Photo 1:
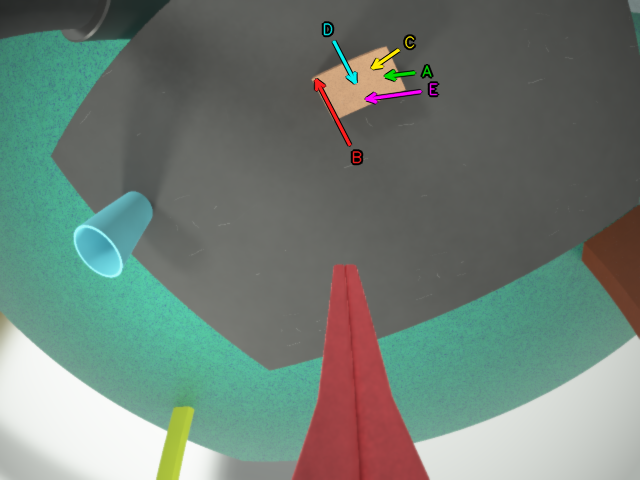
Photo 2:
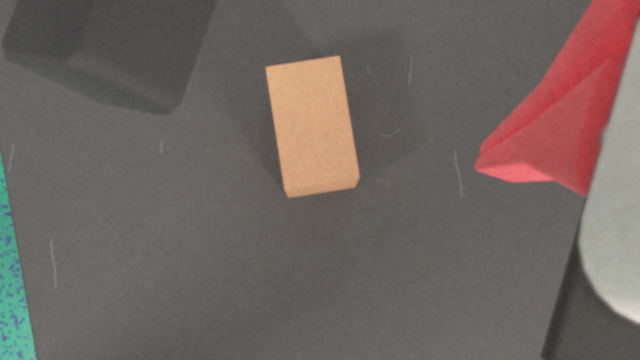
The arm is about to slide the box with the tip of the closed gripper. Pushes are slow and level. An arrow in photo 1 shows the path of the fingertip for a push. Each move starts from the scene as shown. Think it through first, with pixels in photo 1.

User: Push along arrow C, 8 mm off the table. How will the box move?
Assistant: Center of mass: (356, 81)
Path: (398, 50) to (373, 67)
Looking along the push, its line passes 1 mm left of the center of mass.
That leaves almost no lever to turn it.
Answer: It slides along with almost no turn.

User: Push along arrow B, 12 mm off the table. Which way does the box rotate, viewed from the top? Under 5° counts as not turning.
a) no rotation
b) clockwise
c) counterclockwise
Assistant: Center of mass: (356, 81)
Path: (349, 144) to (316, 80)
Looking along the push, its line passes 32 mm left of the center of mass.
Pushing on the left turns it clockwise.
Answer: b
